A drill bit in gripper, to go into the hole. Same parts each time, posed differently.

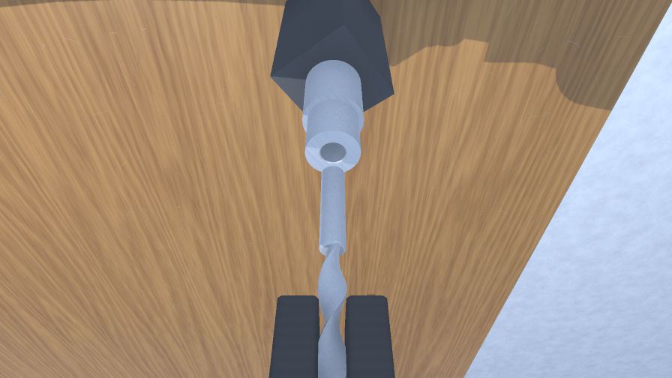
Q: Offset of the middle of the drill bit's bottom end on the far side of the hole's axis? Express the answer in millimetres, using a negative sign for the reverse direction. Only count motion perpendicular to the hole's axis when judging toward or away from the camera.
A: 0

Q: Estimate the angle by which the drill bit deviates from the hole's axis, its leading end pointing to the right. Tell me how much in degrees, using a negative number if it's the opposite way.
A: 0
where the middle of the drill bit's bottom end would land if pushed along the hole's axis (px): [333, 153]
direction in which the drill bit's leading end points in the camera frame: [0.00, -0.70, 0.71]

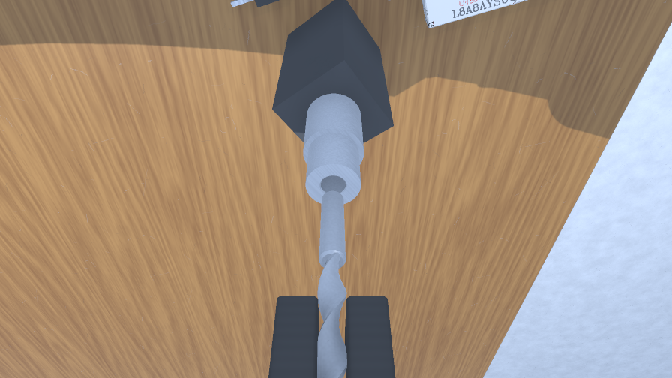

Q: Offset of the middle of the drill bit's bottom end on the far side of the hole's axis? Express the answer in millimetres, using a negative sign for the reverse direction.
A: 2

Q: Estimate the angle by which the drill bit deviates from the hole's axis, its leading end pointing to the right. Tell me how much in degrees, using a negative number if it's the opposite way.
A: 0
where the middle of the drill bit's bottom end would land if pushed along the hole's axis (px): [332, 189]
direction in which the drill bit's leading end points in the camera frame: [0.00, -0.54, 0.84]

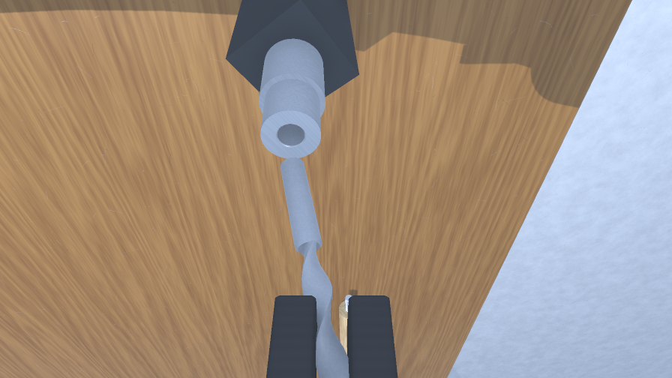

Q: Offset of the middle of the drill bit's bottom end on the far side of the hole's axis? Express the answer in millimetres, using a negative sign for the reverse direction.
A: 6

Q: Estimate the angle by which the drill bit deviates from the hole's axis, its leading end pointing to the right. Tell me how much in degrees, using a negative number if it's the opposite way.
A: -10
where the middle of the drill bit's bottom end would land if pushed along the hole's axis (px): [292, 149]
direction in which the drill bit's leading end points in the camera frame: [-0.21, -0.75, 0.62]

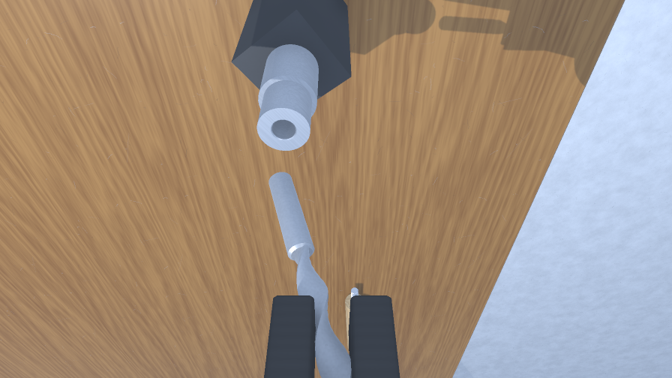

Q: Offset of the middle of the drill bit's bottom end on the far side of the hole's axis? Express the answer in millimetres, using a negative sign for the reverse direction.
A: 1

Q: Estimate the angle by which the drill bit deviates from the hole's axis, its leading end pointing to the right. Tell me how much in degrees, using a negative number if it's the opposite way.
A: -16
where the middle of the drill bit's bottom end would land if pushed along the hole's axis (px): [285, 133]
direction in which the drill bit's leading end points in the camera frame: [-0.28, -0.66, 0.69]

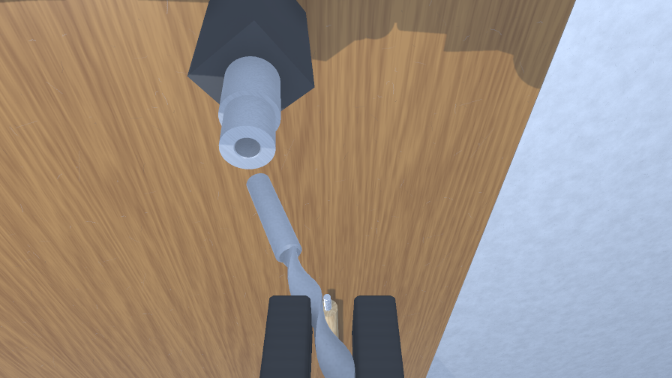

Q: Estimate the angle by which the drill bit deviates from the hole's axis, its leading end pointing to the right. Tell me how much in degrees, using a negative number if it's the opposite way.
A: -18
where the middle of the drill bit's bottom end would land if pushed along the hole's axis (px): [259, 147]
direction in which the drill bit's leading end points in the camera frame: [-0.40, -0.65, 0.65]

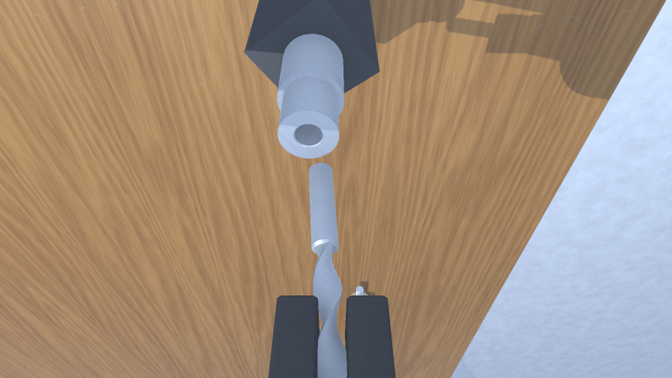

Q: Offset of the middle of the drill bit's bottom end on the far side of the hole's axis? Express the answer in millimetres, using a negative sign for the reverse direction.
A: 10

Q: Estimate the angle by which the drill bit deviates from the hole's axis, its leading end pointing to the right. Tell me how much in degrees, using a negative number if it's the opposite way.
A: -4
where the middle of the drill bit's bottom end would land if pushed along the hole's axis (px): [320, 160]
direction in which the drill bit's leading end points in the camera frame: [-0.07, -0.72, 0.69]

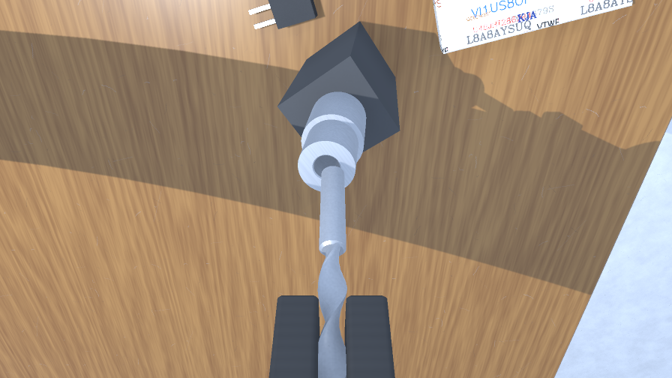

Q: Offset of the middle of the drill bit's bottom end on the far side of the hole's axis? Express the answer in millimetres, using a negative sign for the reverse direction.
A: 0

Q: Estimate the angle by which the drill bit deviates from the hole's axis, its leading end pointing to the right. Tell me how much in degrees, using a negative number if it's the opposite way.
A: -8
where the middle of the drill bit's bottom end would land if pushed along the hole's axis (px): [333, 170]
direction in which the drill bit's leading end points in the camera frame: [0.00, -0.70, 0.71]

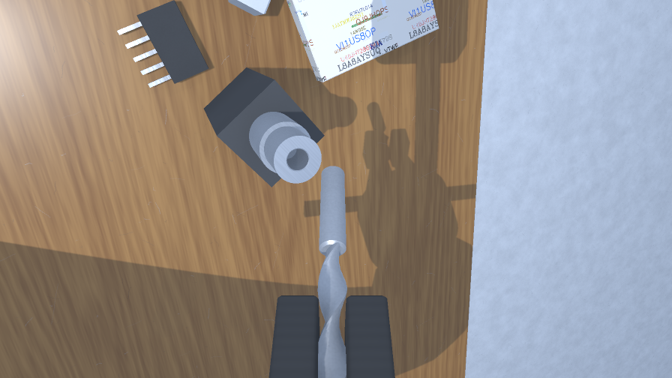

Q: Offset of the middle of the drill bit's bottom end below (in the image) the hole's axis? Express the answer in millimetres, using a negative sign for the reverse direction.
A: -4

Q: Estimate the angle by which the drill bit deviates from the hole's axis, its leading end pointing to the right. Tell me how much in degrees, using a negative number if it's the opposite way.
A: 18
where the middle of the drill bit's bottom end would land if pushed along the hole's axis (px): [306, 150]
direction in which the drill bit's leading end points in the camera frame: [0.00, -0.70, 0.71]
